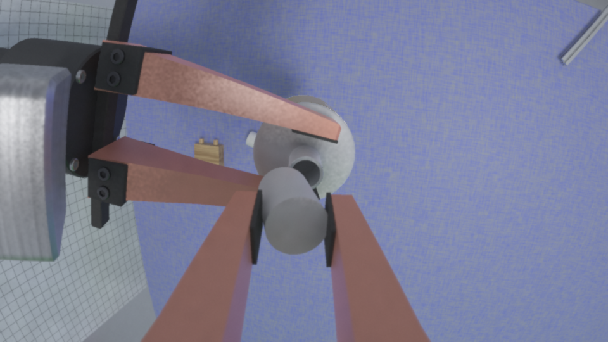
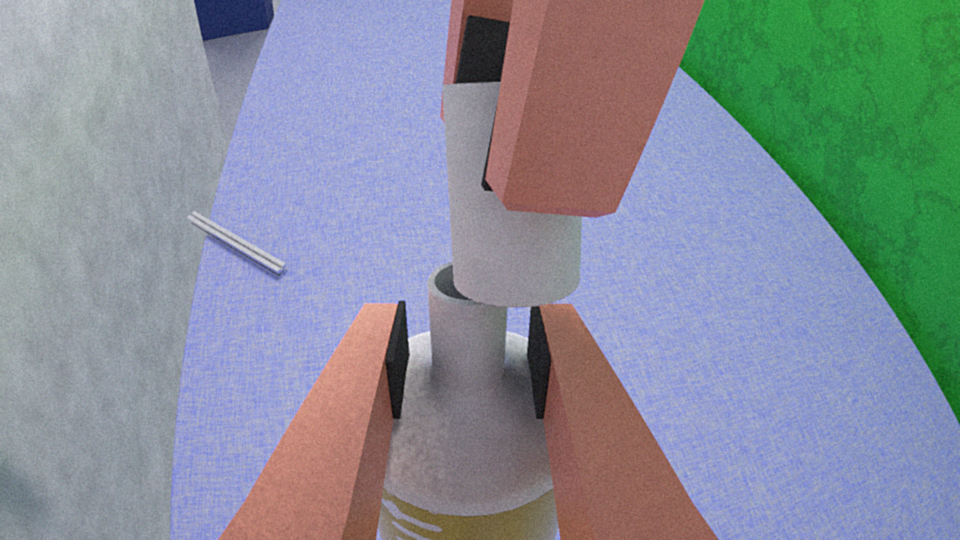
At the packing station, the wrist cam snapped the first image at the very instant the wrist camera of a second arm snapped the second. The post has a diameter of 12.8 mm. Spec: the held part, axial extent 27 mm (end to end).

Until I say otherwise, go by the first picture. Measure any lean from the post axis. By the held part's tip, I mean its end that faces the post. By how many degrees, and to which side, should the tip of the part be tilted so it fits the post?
10.7° to the right
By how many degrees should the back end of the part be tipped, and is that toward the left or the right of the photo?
10.7°, toward the left.
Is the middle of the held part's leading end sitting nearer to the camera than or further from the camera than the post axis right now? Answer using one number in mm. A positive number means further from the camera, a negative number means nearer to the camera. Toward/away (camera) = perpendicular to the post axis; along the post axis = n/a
5
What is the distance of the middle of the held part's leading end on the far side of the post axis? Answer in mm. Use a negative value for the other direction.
5
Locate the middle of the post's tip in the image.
(305, 174)
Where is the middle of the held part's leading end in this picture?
(283, 191)
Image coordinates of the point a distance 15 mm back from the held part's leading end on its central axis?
(290, 208)
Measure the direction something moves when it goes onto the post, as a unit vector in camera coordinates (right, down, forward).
[0.01, -0.31, 0.95]
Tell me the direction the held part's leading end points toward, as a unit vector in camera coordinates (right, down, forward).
[-0.18, -0.31, 0.93]
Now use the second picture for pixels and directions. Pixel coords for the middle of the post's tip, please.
(468, 280)
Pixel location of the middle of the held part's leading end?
(516, 280)
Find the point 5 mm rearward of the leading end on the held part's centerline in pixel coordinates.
(516, 246)
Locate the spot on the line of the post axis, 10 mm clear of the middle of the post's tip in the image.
(468, 222)
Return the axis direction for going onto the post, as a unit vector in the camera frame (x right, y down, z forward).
[0.00, 0.84, 0.54]
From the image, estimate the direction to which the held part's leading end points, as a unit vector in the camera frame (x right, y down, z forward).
[0.05, 0.92, 0.38]
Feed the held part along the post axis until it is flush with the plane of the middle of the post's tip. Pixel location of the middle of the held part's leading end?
(515, 303)
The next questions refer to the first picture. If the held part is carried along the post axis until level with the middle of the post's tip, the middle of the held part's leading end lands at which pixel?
(283, 186)
